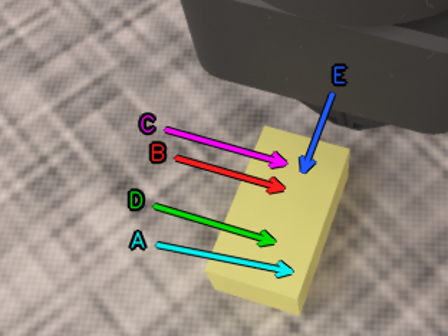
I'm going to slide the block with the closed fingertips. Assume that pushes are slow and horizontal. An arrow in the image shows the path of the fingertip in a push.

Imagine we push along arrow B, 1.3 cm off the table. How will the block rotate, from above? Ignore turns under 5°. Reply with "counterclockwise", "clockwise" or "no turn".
clockwise
